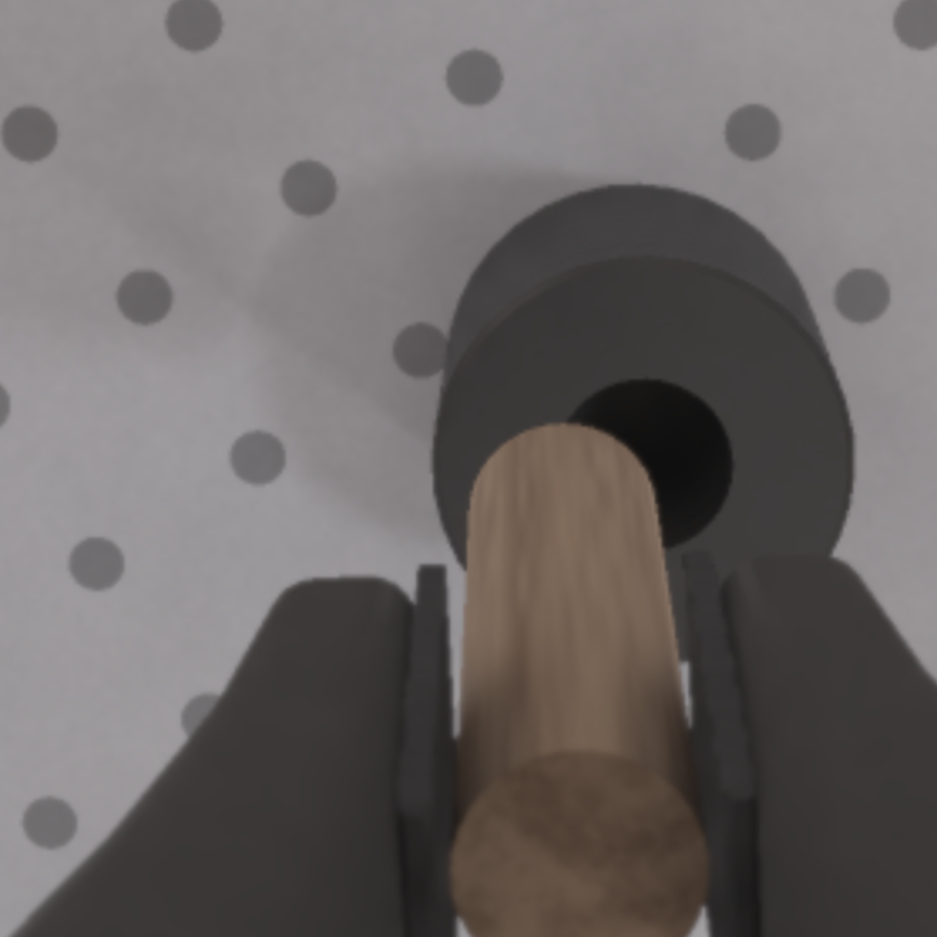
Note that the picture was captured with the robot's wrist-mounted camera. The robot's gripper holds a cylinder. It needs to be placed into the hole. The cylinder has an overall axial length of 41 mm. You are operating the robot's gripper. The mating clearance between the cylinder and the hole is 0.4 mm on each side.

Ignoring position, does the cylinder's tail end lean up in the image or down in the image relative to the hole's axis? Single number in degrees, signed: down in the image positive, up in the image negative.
1
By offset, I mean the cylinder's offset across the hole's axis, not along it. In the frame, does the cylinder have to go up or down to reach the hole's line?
It has to go down in the frame.
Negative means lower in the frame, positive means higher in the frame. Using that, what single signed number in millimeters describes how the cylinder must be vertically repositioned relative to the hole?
-3.0 mm
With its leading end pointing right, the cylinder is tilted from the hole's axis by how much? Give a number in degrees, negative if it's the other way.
-1
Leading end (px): (562, 514)
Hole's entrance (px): (643, 466)
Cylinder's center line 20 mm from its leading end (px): (569, 660)
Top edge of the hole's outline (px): (644, 378)
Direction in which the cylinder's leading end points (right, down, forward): [-0.01, -0.18, 0.98]
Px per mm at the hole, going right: 19.4
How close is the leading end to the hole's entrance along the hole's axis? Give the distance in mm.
Unclear from nearly end-on: probably 16 to 33 mm. A look from the side would help.
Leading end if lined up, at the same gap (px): (655, 578)
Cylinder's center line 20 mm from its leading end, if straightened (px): (563, 653)
